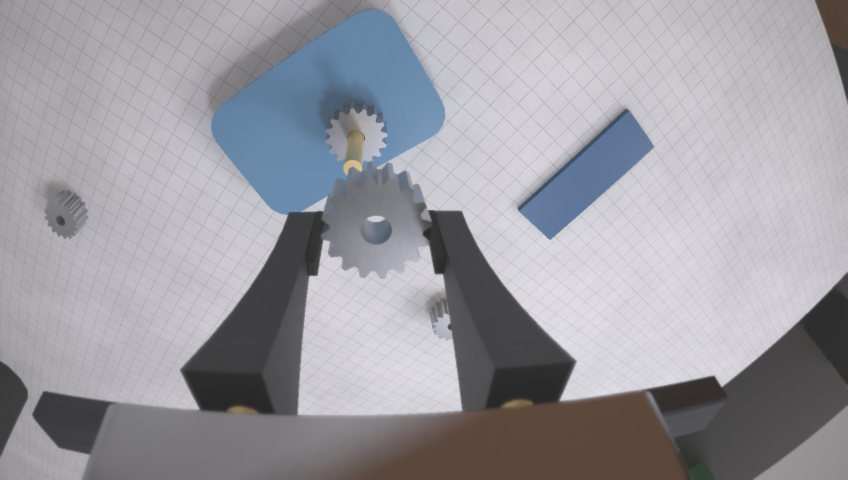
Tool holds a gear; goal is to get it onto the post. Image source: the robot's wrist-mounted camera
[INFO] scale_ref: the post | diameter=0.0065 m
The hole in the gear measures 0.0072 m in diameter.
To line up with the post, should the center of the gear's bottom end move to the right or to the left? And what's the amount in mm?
7.5 mm left
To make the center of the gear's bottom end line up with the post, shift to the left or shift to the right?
left
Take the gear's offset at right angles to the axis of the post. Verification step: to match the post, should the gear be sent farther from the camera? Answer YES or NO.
YES
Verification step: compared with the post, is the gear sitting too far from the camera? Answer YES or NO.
NO
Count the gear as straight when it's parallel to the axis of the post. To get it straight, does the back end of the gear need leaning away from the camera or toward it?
Away from the camera
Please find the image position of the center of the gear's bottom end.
(375, 209)
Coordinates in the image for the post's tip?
(352, 168)
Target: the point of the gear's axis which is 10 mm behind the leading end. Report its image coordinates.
(376, 224)
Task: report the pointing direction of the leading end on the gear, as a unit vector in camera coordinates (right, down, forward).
[-0.11, -0.42, 0.90]
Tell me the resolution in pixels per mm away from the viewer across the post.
2.6
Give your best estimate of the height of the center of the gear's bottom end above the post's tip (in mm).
42.3
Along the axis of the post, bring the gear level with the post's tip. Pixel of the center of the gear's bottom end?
(375, 147)
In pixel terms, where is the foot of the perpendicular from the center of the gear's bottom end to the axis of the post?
(345, 234)
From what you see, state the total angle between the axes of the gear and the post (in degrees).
9
